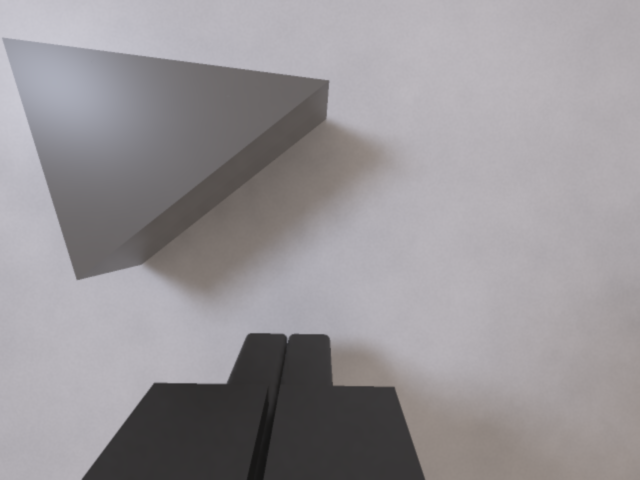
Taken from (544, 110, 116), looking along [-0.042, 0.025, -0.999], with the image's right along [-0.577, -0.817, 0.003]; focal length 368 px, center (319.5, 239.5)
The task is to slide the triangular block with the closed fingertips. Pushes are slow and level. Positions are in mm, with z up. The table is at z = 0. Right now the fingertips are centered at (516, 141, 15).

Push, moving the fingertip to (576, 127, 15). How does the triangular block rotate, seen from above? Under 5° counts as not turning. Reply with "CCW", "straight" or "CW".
CCW

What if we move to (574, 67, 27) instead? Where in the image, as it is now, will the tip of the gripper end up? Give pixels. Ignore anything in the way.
(398, 10)
